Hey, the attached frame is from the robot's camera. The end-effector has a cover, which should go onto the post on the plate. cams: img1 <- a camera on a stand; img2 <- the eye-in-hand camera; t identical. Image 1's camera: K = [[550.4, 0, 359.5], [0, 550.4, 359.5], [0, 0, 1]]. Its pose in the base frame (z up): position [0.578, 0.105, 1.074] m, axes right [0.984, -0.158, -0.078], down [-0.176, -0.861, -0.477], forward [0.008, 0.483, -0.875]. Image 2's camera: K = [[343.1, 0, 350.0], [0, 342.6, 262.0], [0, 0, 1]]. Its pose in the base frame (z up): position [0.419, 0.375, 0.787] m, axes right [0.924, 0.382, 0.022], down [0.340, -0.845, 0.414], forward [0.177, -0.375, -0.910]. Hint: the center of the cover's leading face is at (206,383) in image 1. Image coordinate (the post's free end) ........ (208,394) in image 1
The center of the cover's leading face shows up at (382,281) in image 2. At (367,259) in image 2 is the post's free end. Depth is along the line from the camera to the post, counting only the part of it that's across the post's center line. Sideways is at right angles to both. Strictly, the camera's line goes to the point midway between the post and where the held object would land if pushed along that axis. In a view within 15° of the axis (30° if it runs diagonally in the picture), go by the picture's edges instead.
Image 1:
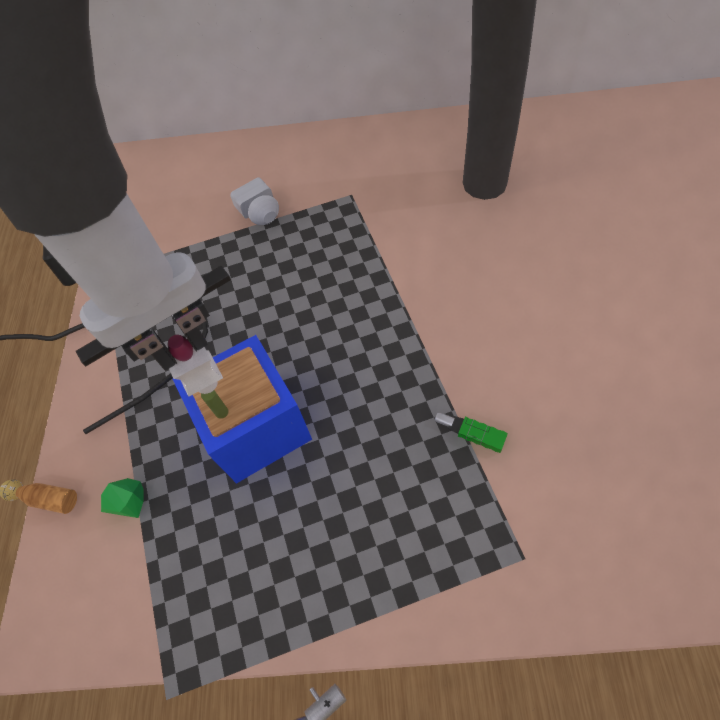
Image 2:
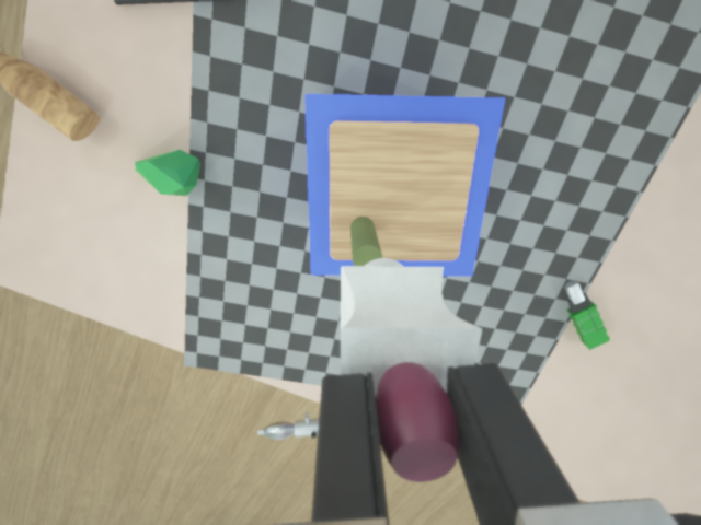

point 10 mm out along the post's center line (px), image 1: (204,388)
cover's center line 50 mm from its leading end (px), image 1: (185,354)
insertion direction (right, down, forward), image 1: [0.08, 0.48, 0.88]
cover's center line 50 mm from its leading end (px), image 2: (406,383)
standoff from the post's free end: 17 mm
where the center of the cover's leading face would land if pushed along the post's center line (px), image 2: (378,262)
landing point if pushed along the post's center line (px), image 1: (213,392)
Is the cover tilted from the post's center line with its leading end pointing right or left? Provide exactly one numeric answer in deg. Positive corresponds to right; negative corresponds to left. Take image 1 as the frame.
0
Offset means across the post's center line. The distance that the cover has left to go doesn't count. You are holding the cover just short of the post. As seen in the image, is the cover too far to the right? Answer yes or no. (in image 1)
Yes
